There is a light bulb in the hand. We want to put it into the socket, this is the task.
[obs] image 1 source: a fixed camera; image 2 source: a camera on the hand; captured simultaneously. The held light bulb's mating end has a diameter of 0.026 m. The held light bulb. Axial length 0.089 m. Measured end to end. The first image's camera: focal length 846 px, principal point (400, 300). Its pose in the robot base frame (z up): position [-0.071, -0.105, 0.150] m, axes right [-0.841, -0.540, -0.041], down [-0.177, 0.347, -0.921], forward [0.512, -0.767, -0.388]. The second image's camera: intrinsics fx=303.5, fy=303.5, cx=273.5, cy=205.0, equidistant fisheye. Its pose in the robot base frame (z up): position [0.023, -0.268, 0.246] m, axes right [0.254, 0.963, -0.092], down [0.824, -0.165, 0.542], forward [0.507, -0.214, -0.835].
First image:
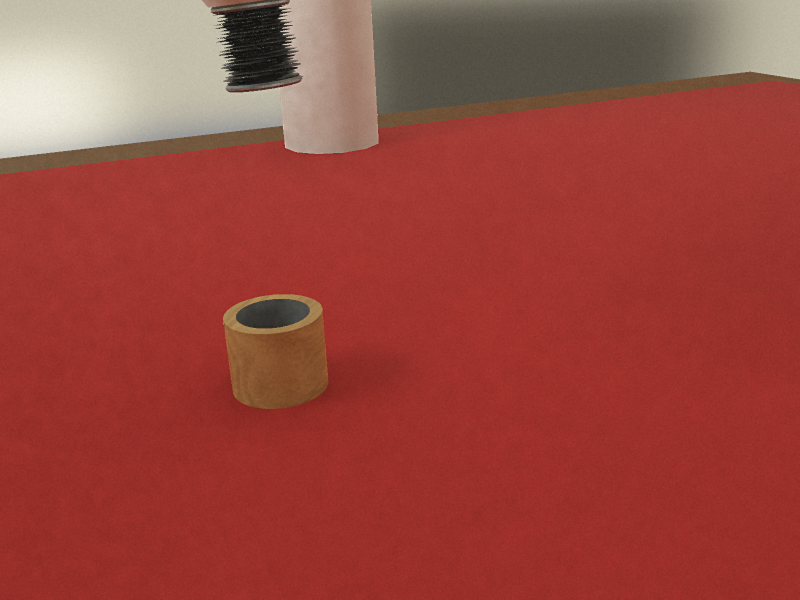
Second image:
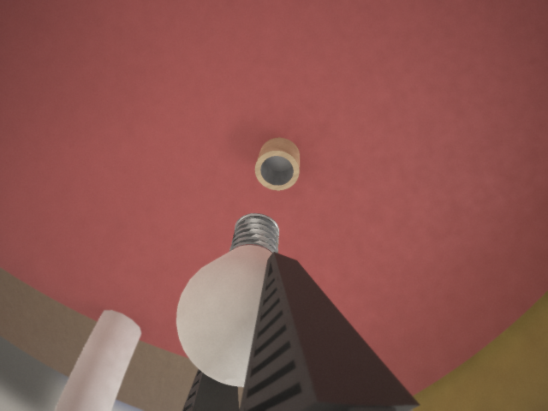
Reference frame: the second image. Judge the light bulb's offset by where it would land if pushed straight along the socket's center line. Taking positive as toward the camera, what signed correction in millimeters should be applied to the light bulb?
-1.7 mm
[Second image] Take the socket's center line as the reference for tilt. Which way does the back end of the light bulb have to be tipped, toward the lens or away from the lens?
Toward the lens
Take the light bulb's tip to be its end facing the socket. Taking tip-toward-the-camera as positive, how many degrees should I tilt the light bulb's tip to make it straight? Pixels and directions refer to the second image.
-4 degrees
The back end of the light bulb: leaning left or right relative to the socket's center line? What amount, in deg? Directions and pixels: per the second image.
Right, 3°
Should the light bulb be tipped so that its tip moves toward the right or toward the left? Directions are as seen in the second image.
Its tip should move toward the right.
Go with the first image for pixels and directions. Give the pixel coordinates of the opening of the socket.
(273, 313)
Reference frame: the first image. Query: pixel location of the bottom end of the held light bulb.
(264, 86)
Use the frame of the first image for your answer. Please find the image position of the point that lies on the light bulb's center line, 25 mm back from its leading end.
(250, 5)
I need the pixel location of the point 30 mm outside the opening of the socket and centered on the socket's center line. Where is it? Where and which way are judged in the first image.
(264, 234)
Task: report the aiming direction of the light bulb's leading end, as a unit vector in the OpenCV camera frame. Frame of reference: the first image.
[0.12, 0.93, 0.35]
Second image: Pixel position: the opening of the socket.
(276, 171)
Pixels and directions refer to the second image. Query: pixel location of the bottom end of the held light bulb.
(257, 229)
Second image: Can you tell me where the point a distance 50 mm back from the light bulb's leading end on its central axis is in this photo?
(246, 301)
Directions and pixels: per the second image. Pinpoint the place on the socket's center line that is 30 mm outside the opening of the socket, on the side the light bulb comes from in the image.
(273, 189)
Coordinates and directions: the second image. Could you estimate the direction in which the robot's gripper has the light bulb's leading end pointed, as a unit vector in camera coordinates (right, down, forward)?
[0.06, -0.61, 0.79]
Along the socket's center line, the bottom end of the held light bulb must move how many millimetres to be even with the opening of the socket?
79.9 mm
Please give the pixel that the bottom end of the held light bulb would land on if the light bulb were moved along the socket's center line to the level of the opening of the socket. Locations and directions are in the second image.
(271, 168)
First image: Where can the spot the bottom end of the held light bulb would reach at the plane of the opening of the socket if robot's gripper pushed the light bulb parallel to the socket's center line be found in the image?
(287, 311)
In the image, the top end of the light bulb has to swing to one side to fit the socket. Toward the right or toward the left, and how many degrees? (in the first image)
Toward the right, 4°
